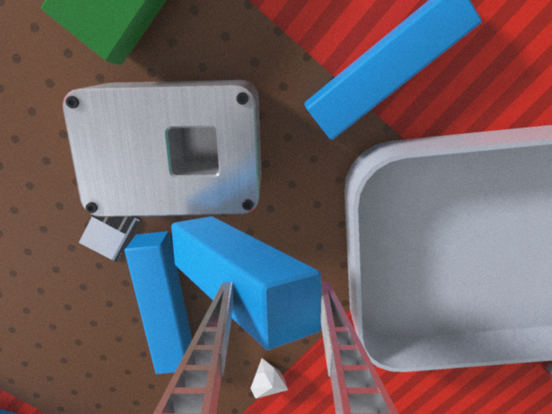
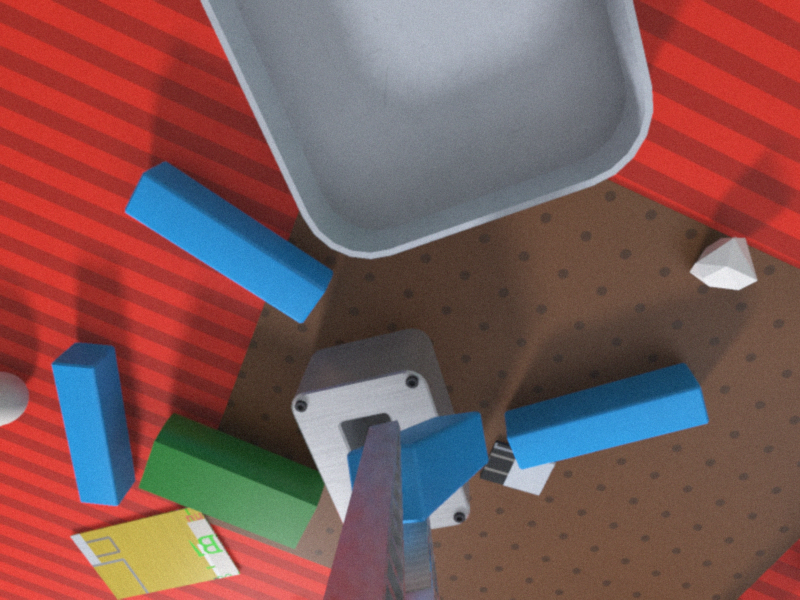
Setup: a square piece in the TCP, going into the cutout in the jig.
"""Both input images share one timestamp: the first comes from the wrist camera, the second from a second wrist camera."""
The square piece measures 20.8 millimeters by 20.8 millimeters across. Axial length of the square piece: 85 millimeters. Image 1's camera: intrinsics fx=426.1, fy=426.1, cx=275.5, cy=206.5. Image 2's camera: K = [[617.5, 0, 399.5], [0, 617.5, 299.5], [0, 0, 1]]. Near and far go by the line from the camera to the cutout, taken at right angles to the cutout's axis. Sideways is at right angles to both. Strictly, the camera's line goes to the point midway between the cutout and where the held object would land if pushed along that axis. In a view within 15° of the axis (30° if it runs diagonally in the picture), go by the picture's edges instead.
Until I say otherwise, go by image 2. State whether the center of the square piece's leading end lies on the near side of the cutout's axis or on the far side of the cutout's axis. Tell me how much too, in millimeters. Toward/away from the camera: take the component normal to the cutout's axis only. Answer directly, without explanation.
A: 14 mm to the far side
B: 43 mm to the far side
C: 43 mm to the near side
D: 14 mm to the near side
D

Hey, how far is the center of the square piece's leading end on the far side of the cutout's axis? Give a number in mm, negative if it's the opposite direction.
-14

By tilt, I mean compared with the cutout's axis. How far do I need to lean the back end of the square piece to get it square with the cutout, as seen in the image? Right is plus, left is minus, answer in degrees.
17°

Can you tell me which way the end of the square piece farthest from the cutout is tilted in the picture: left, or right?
Left

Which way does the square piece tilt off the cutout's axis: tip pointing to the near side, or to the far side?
far side

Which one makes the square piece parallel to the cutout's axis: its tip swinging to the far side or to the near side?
near side

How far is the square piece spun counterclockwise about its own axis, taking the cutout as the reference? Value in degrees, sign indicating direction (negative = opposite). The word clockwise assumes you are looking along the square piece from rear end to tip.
-1
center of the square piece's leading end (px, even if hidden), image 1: (194, 240)
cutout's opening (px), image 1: (193, 152)
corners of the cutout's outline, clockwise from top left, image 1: (166, 128), (215, 127), (219, 175), (171, 176)
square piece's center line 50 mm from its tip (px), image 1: (242, 274)
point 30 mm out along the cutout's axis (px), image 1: (179, 169)
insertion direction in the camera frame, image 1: [0.00, -0.35, 0.94]
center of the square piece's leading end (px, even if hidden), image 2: (459, 439)
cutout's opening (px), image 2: (371, 439)
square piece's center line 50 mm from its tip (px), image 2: (422, 462)
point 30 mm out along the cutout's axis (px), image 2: (361, 487)
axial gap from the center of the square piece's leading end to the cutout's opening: 11 mm
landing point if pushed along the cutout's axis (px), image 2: (459, 422)
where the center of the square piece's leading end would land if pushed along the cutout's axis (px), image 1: (198, 231)

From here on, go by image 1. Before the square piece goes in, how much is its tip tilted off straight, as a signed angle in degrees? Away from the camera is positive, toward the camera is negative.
+24°

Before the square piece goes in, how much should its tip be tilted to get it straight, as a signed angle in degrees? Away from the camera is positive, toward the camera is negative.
-24°
